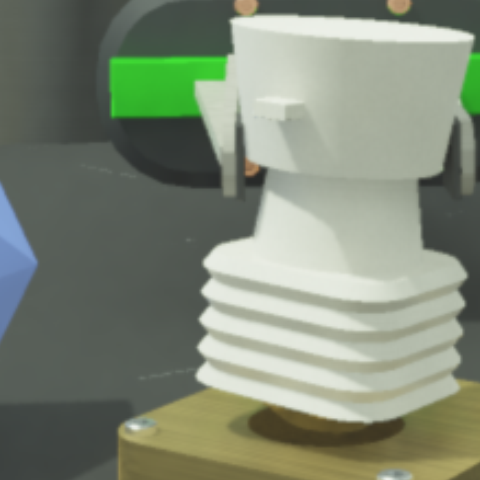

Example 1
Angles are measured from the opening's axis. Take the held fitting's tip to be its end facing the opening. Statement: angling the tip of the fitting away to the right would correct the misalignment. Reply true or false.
true
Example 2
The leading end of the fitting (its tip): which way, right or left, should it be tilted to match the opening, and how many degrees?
Right, 4°
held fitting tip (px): [325, 419]
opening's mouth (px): [325, 422]
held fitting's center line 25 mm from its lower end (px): [335, 269]
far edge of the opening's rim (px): [325, 400]
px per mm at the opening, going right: 6.1
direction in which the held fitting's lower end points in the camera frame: [-0.06, 1.00, 0.07]
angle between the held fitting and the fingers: 90 degrees
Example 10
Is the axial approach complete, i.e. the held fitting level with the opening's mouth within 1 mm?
yes
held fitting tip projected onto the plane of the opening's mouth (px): [325, 423]
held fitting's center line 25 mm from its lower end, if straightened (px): [324, 268]
